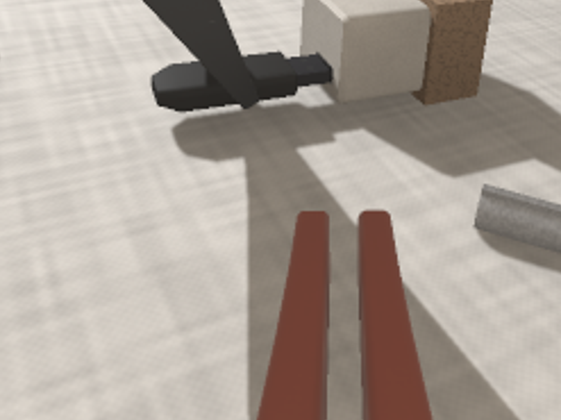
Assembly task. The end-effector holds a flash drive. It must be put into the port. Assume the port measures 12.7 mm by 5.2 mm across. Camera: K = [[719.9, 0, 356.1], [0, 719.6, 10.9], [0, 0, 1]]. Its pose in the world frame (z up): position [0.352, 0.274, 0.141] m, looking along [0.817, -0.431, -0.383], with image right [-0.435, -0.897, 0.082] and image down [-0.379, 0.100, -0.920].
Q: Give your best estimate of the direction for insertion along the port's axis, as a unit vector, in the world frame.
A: [0.00, -1.00, 0.00]
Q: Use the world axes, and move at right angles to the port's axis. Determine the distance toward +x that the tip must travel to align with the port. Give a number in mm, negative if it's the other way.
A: +0.1
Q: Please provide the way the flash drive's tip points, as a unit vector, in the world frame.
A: [-0.03, -1.00, 0.00]
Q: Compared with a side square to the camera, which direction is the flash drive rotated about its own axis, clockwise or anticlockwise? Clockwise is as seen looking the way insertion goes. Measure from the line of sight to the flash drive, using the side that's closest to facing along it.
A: clockwise
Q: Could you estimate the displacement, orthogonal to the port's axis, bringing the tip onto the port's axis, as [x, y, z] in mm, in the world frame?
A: [0.1, 0.0, 0.0]
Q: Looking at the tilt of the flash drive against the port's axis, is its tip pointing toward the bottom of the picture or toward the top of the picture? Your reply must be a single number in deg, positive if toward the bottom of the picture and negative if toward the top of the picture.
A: +1
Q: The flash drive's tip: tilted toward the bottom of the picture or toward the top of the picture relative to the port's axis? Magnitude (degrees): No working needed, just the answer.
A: down, 1°
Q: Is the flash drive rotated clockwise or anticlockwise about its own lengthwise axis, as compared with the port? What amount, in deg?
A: Unclear from this view: somewhere between 20° clockwise and 9° anticlockwise. A closer look or another angle would help.
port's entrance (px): (324, 67)
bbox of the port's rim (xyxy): [316, 52, 333, 84]
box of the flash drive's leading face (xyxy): [316, 53, 330, 83]
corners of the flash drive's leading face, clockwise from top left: (317, 53), (330, 70), (329, 83), (316, 65)
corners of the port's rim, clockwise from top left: (317, 52), (333, 69), (331, 84), (316, 66)
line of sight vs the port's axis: 68°
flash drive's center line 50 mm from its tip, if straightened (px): (166, 91)
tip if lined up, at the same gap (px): (323, 68)
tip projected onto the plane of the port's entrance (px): (324, 68)
